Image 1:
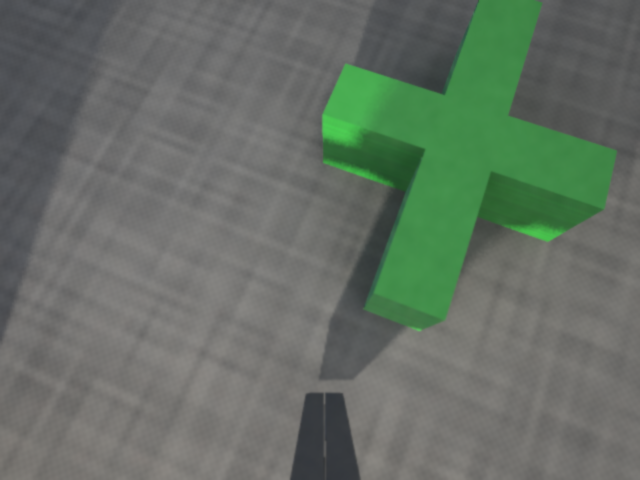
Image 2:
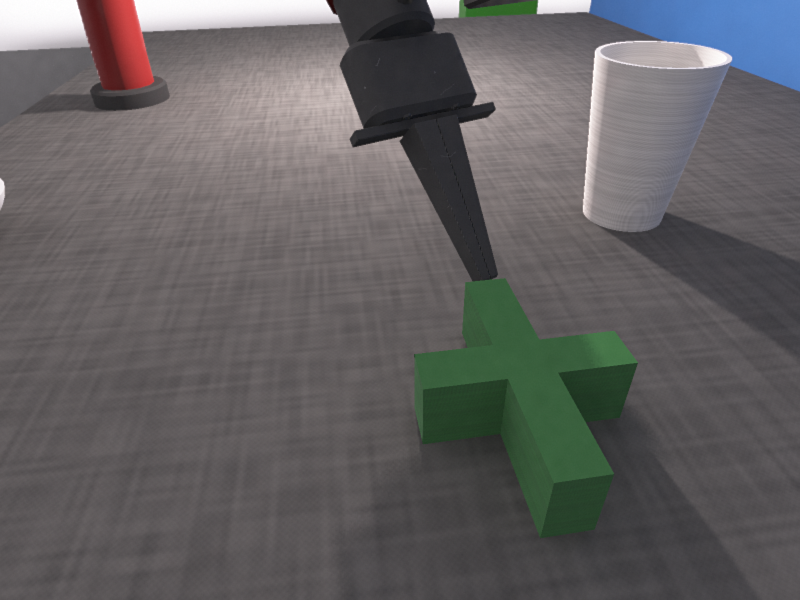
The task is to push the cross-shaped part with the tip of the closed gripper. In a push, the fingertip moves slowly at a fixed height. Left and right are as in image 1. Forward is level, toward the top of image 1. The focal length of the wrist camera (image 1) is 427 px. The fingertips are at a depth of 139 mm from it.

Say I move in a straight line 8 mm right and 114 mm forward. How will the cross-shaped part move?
It slides, and turns clockwise by about 25° (seen from above).
